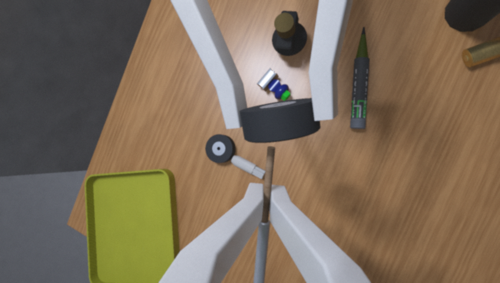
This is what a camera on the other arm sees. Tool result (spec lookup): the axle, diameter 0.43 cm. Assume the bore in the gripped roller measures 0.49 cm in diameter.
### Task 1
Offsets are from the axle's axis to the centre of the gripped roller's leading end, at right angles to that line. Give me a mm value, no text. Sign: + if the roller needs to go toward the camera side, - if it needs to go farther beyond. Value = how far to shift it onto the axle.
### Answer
-4.6
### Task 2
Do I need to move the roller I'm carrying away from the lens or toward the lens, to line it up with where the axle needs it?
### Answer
I need to move it away from the lens.
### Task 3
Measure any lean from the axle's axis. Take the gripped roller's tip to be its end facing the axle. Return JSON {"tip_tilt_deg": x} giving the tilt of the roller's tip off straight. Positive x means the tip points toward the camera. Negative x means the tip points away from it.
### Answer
{"tip_tilt_deg": 4.3}
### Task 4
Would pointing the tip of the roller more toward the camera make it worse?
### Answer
Yes
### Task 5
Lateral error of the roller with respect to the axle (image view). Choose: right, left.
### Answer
Right
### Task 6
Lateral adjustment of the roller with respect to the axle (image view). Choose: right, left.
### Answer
Left
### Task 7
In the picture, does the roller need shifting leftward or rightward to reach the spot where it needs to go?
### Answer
It needs shifting leftward.
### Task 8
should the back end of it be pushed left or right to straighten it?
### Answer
right
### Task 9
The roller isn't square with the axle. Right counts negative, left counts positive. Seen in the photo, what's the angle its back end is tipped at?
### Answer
13.9°
